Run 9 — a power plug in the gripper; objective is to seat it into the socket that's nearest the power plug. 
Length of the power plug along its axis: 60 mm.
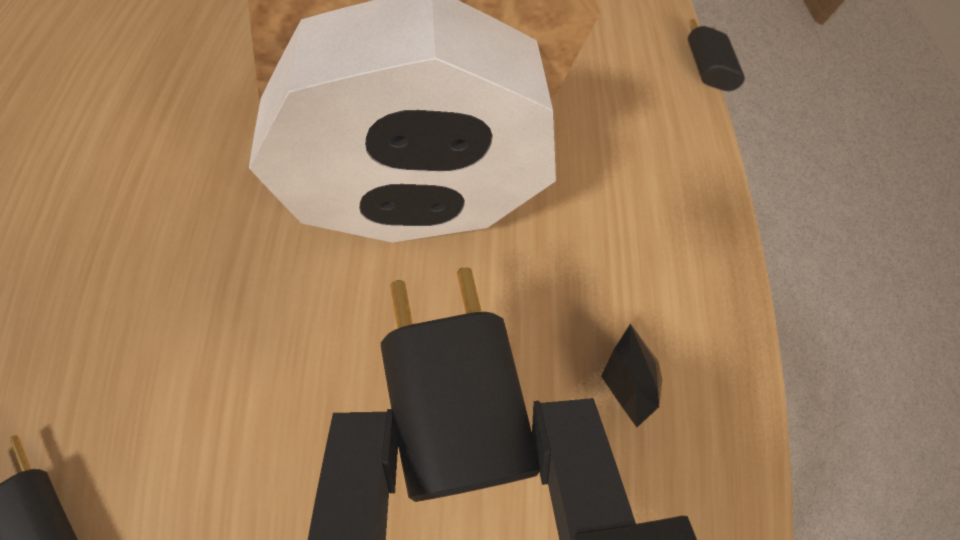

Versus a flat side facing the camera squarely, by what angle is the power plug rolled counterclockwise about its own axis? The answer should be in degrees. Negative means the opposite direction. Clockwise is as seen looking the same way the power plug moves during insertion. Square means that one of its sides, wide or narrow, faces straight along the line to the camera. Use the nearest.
-1

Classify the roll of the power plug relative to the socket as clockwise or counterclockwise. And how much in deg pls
counterclockwise, 13 degrees

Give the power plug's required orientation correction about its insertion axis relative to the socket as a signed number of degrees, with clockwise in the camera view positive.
13°

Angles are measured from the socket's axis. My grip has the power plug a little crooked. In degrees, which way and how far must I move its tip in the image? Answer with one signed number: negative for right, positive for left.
-7°

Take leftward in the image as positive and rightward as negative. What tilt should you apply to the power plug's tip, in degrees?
-7°

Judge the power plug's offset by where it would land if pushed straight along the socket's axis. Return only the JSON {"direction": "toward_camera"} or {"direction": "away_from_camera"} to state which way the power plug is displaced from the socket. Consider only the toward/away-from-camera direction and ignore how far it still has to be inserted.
{"direction": "away_from_camera"}

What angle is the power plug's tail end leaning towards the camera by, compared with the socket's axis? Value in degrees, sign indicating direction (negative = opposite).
2

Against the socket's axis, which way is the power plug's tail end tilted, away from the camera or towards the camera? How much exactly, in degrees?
towards, 2 degrees

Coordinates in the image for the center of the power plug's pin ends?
(430, 276)

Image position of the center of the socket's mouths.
(428, 143)

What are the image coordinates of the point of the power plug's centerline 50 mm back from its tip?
(468, 453)

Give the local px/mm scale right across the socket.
3.2

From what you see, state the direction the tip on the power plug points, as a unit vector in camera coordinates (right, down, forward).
[-0.22, -0.89, 0.40]

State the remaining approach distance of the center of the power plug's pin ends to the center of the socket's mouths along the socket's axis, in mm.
42.3 mm

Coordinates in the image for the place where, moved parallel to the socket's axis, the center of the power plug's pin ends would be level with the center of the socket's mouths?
(424, 152)

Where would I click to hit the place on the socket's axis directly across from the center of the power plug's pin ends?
(436, 269)
